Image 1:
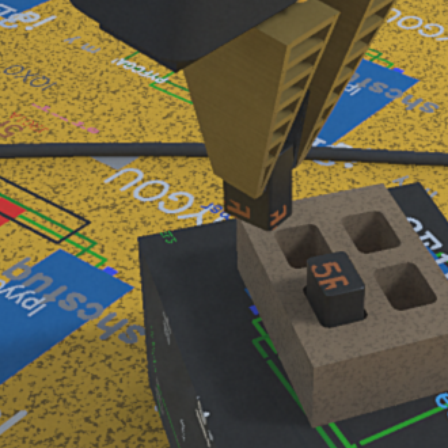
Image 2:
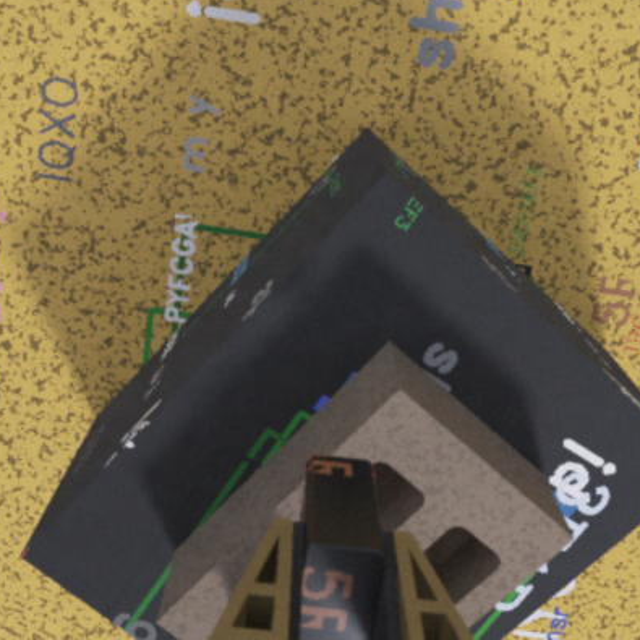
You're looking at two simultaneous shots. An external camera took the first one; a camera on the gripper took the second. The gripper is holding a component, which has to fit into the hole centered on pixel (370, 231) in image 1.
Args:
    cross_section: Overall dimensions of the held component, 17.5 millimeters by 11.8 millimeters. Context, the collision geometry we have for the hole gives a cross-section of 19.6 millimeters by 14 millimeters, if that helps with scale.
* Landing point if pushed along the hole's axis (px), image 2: (334, 459)
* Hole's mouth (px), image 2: (447, 572)

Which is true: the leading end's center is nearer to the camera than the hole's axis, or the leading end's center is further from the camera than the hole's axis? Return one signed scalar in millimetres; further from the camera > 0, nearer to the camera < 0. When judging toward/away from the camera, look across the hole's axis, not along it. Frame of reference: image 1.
-8.6

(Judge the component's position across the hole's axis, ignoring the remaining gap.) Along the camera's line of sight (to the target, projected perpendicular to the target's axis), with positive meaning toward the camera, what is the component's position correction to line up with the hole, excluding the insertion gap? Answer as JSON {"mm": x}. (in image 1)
{"mm": -8.6}
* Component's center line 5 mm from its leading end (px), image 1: (257, 199)
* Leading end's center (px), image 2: (335, 499)
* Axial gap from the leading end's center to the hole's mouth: 13.0 mm

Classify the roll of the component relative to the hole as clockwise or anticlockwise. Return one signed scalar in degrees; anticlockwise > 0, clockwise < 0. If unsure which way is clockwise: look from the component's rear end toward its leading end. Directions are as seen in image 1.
36
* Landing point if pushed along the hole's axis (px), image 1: (258, 247)
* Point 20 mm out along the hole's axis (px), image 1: (373, 178)
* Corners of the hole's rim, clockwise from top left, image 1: (338, 217), (380, 209), (403, 245), (360, 255)
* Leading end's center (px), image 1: (258, 212)

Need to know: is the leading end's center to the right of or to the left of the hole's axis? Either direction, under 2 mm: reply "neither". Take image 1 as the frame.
Left

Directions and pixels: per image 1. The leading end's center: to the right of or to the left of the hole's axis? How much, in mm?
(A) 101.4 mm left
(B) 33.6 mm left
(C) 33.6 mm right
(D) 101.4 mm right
B
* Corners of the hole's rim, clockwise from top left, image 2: (388, 582), (457, 521), (506, 561), (437, 620)
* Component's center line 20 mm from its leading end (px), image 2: (338, 575)

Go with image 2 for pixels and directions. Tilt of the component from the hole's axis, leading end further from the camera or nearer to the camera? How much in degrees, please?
0°
